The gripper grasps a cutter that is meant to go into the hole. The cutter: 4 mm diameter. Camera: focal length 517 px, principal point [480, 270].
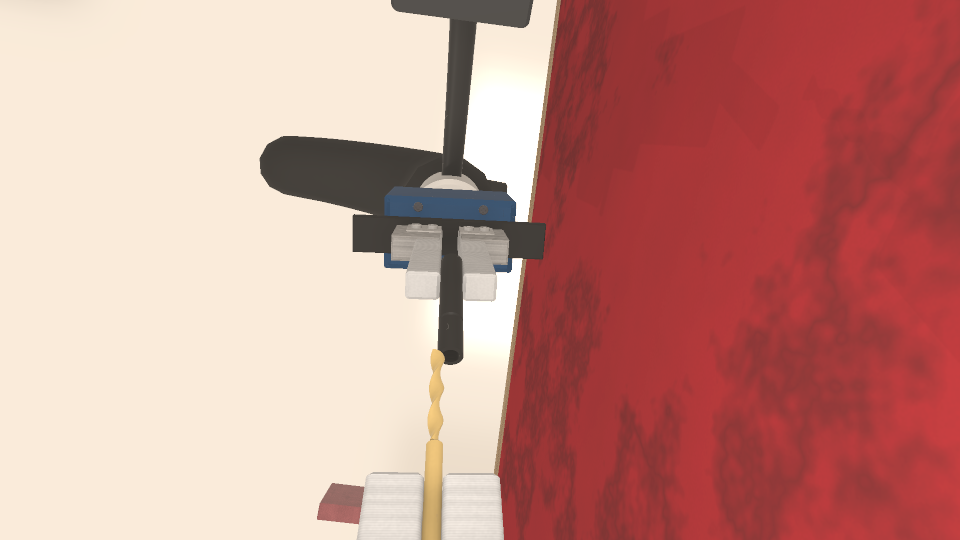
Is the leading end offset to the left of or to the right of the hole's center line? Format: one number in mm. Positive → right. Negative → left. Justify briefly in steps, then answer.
Leading end at [437, 352], hole at [450, 356]
Gap along the axis ≈ 6.7 mm
Pushed straight in, it lands at [438, 335]
Its miss has a component of 12.3 px left
Scale that way ≈ 3.36 px/mm
Offset = 12.3 / 3.36 = 3.7 mm
Final answer: -3.7

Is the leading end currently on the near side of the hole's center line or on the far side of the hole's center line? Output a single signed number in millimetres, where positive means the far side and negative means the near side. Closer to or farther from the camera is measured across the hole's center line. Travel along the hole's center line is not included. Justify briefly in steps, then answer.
Leading end at [437, 352], hole at [450, 356]
Gap along the axis ≈ 6.7 mm
Pushed straight in, it lands at [438, 335]
Its miss has a component of 20.1 px to the near side
Scale that way ≈ 2.34 px/mm
Offset = 20.1 / 2.34 = 8.6 mm
Final answer: -8.6

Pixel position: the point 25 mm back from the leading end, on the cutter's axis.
[435, 428]

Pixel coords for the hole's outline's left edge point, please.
[441, 355]

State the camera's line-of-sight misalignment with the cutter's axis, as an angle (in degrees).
47

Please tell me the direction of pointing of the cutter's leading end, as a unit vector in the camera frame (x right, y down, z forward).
[-0.04, -0.62, 0.79]

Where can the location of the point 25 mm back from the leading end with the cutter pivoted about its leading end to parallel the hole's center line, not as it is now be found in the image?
[434, 428]
